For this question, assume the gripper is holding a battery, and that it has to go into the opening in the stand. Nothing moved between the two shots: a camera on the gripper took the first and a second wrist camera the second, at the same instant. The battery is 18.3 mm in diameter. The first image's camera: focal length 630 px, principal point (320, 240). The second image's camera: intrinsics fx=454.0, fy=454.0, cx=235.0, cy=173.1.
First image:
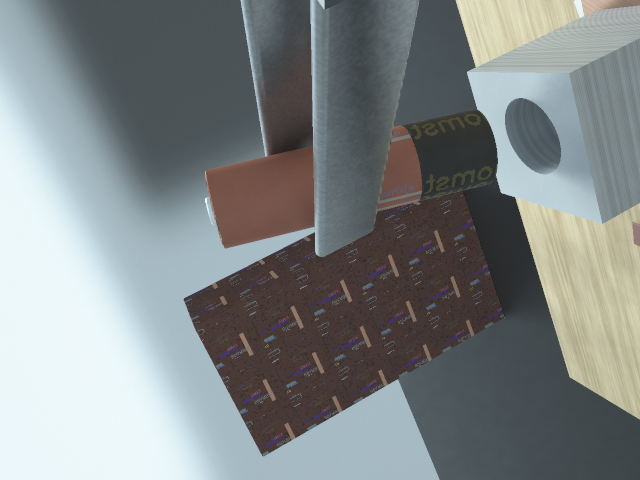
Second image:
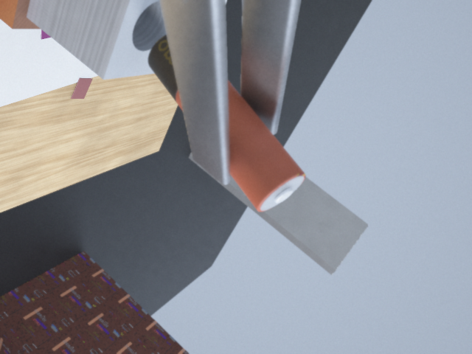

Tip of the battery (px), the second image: (170, 50)
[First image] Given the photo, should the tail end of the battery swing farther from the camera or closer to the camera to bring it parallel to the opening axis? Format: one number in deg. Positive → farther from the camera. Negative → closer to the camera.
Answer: -4.9
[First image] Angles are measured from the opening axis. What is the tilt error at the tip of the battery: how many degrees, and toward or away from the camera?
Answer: 4.9° toward the camera
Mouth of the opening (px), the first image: (531, 136)
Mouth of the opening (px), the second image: (153, 26)
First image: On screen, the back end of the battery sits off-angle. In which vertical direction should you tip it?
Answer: Down
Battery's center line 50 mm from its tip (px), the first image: (278, 194)
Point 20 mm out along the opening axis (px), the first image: (462, 172)
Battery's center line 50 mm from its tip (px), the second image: (253, 157)
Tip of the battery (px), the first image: (481, 146)
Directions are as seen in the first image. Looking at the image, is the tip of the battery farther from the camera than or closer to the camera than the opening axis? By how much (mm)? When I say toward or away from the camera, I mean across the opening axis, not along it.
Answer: Farther, 1 mm
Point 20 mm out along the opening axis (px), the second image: (193, 56)
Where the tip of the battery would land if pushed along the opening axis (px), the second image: (145, 32)
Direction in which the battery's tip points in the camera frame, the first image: [0.96, -0.24, 0.11]
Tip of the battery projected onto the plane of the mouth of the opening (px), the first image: (522, 125)
